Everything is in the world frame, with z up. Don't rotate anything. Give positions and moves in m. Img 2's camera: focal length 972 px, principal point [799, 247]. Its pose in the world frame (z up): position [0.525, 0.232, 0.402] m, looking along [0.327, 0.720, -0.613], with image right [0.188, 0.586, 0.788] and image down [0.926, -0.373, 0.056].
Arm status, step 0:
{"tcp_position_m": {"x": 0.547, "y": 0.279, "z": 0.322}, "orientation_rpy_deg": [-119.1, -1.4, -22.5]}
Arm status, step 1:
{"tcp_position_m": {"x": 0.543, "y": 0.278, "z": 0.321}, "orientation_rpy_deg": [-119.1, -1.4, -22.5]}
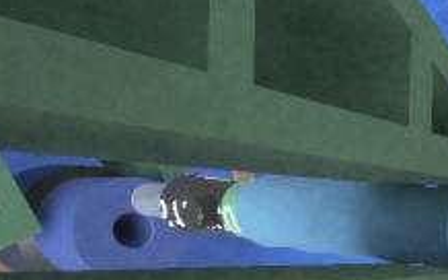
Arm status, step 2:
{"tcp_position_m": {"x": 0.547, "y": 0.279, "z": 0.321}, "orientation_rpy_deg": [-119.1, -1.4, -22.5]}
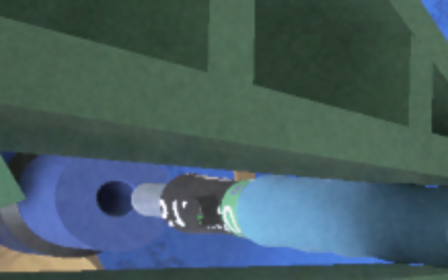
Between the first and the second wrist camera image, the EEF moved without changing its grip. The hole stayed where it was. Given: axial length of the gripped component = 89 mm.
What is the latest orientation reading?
[-119.1, -1.4, -22.5]

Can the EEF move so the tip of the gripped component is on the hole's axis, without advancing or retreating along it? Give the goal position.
{"x": 0.548, "y": 0.280, "z": 0.321}

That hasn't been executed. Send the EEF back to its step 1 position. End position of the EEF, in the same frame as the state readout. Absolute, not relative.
{"x": 0.543, "y": 0.278, "z": 0.321}

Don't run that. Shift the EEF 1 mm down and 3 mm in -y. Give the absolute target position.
{"x": 0.547, "y": 0.276, "z": 0.320}
